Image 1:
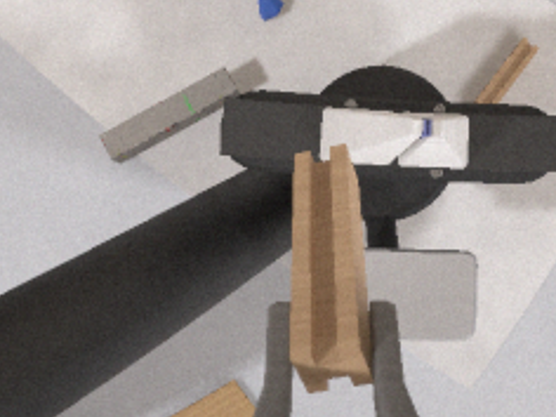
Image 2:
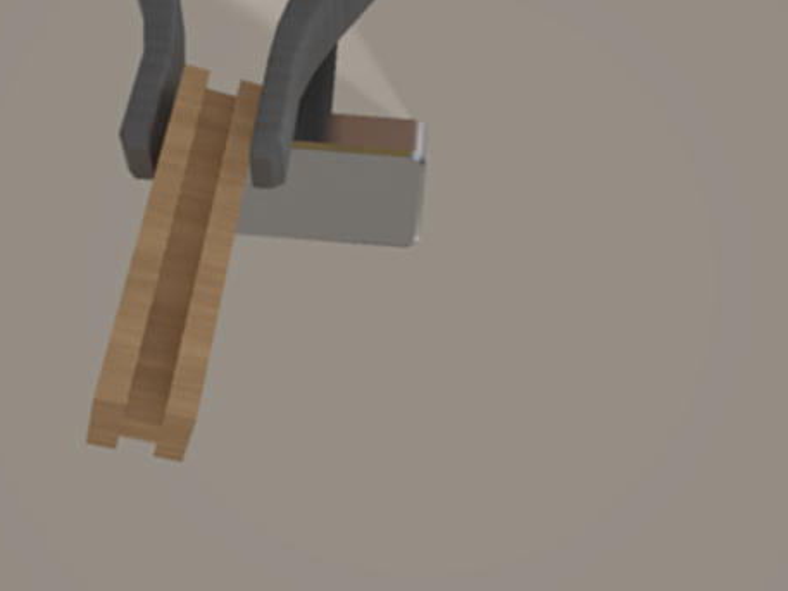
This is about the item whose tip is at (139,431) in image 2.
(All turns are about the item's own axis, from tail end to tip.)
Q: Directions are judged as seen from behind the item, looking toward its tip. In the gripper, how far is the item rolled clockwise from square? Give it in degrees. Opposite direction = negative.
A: -15

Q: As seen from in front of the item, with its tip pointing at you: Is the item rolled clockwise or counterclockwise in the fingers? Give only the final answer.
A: Clockwise

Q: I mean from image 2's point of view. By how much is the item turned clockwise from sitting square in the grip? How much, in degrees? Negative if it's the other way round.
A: +15
